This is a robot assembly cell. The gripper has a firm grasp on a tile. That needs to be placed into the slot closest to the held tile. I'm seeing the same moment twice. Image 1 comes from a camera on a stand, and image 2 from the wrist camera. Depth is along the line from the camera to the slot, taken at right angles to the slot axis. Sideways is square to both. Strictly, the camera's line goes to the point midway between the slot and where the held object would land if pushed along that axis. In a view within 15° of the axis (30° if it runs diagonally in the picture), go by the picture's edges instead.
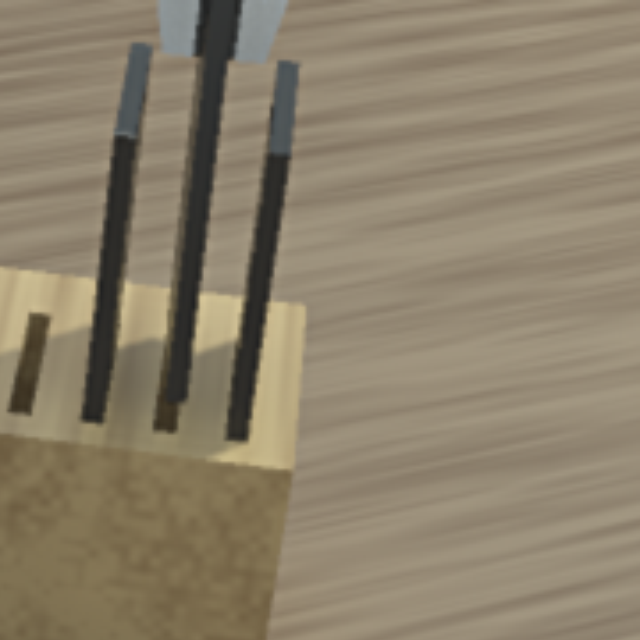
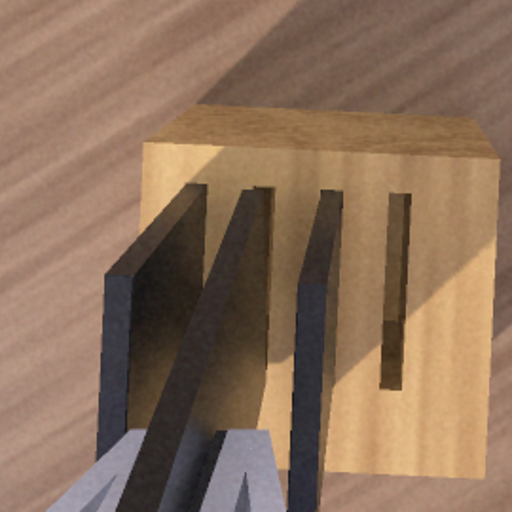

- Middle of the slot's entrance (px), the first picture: (171, 380)
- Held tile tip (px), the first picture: (176, 361)
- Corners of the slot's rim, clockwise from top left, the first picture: (166, 329), (189, 332), (176, 434), (152, 431)
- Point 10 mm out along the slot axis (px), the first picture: (178, 325)
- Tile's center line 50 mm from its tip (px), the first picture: (212, 56)
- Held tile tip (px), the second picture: (254, 286)
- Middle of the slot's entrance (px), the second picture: (259, 285)
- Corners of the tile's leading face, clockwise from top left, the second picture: (242, 189), (263, 189), (266, 381), (245, 381)
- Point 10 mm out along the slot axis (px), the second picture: (251, 305)
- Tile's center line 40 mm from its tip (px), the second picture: (216, 423)
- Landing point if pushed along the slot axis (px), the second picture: (257, 278)
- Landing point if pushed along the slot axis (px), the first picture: (173, 383)

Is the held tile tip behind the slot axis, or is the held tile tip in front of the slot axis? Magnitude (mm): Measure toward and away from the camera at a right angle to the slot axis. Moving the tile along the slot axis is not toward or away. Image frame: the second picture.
In front, 0.9 mm

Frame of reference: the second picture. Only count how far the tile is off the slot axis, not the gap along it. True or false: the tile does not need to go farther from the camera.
False

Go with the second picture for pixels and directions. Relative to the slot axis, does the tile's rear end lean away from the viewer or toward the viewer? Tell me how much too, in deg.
Away, 5°

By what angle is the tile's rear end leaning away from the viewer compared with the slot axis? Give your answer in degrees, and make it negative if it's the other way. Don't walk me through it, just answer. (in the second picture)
5

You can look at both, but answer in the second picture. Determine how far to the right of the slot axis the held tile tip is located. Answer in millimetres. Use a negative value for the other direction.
-0.7

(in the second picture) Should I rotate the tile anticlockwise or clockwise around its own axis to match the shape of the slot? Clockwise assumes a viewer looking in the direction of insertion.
Clockwise

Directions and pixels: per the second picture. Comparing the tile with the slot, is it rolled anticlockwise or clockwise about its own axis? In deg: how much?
Anticlockwise, 3°

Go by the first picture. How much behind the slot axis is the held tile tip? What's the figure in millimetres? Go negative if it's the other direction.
-1.1
